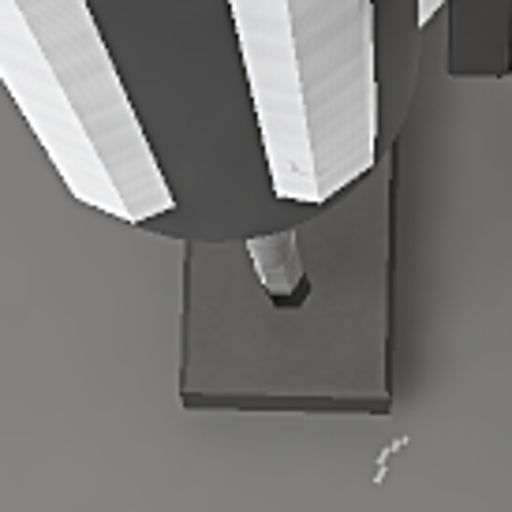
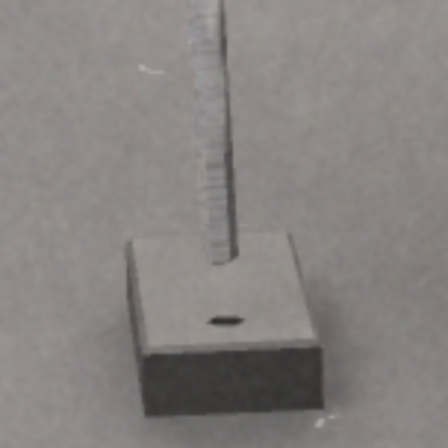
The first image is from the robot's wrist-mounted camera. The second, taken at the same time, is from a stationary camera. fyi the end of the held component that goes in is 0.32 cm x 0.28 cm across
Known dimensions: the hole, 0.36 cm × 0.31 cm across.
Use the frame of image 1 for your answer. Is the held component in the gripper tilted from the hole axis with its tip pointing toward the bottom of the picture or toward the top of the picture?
Up
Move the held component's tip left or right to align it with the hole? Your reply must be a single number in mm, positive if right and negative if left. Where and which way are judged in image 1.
0.4
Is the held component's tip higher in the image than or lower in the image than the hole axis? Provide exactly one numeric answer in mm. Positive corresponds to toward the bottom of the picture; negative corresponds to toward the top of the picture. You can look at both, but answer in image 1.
0.6
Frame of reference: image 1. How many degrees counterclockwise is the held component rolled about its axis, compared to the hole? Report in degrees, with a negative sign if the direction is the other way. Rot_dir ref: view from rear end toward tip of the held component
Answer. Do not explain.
0
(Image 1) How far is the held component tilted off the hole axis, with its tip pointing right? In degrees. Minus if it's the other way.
2
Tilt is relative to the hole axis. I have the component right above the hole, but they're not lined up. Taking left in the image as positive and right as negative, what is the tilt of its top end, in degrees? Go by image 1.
2°
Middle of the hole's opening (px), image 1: (288,287)
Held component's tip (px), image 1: (280,274)
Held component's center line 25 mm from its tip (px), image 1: (257,190)
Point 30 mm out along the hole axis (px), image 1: (278,158)
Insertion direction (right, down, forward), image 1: [-0.04, 0.12, 0.99]
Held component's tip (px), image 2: (220,259)
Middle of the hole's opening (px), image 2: (226,321)
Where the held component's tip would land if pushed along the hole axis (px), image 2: (222,323)
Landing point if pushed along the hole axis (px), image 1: (282,295)
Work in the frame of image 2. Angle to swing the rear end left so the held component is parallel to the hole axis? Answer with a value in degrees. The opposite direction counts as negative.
-2
